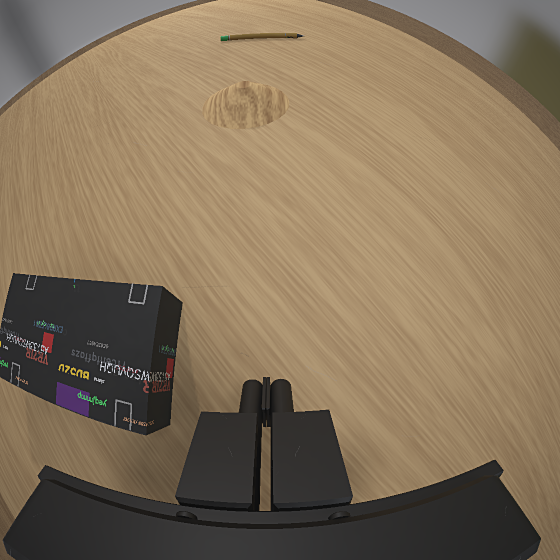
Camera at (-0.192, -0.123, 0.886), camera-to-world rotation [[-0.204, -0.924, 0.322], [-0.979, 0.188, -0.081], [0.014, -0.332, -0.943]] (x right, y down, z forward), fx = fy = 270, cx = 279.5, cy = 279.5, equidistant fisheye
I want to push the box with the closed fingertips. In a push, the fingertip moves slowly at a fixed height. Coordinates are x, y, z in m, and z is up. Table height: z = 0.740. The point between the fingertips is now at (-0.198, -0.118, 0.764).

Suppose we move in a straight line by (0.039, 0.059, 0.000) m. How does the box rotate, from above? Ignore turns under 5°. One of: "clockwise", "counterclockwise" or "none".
counterclockwise

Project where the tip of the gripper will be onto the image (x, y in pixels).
(136, 324)

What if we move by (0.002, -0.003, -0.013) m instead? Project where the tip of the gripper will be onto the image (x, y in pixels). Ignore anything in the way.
(273, 380)
